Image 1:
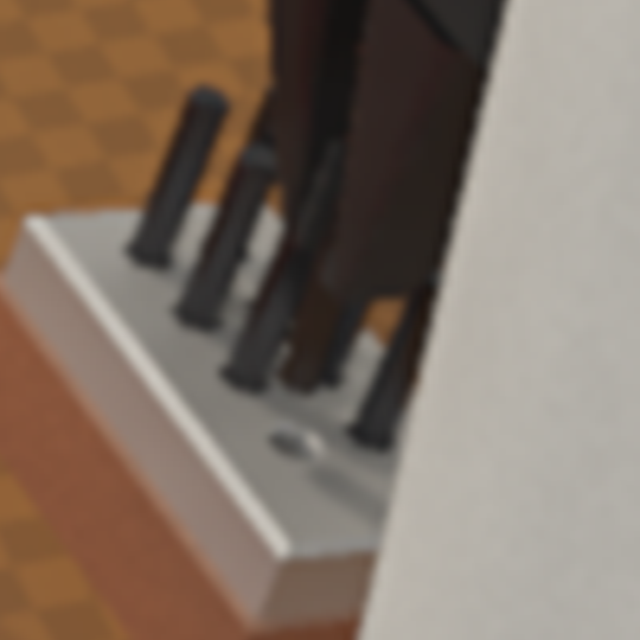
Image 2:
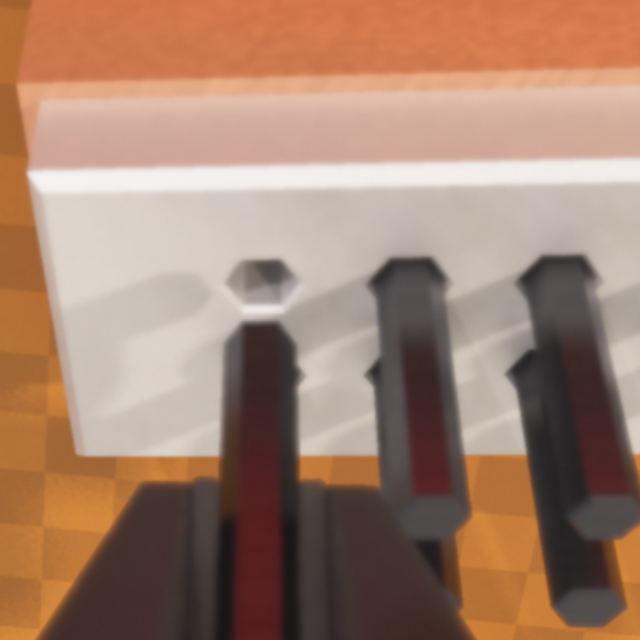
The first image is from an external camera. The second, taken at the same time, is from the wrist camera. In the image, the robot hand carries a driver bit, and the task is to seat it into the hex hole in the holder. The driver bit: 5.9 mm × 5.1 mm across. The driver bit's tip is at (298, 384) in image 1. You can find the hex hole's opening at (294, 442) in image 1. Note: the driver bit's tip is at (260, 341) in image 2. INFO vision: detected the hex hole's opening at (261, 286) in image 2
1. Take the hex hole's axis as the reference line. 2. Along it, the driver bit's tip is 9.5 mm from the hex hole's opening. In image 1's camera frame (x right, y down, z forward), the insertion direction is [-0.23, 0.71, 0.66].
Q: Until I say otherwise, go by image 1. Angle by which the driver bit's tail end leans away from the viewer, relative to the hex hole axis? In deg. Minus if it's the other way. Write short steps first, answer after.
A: If it were straight, the driver bit would be seen about 57° from end-on
It's seen about 55° from end-on
Its tail end leans 57 - 55 = 2° toward the viewer, so its tip points away from the viewer
Answer: -2

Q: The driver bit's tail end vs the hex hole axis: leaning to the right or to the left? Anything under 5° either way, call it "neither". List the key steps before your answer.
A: Tip at (298, 384)
10 mm back along its center line: (321, 319)
If it were straight, that would be at (325, 318)
The difference has a component of 4.0 px to the left
At about 8.32 px/mm, that's 4.0 / 8.32 = 0.5 mm
Its tail end leans asin(0.5 / 10) = 3° that way, so its tip points to the right
Answer: neither

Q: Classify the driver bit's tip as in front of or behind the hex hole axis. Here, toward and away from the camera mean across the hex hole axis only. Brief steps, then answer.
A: Image 1: tip at (298, 384), hex hole at (294, 442)
Image 2: tip at (260, 341), hex hole at (261, 286)
Let g be the gap along the axis, d the offset away from image 1's camera, and s the offset to the right in image 1
s ≈ -2.4 mm
In image 1 it looks 6.8 mm out along the axis: 0.84 g + 0.55 d = 6.8
In image 2 it looks -0.1 mm across the axis (right is positive): 0.75 d - 0.66 s = -0.1
Solving: g = 9.6 mm, d = -2.2 mm
Answer: in front

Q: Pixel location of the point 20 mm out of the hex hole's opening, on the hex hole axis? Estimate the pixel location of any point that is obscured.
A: (349, 313)

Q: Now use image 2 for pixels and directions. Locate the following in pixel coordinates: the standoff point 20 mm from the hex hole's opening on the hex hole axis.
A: (260, 469)

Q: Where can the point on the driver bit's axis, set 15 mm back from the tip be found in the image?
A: (259, 482)

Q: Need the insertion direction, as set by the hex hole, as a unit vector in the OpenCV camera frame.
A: [0.05, -0.65, 0.75]

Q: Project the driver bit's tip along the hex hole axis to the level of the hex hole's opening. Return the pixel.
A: (260, 259)

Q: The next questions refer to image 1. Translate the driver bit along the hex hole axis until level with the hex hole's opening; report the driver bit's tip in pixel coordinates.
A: (272, 444)
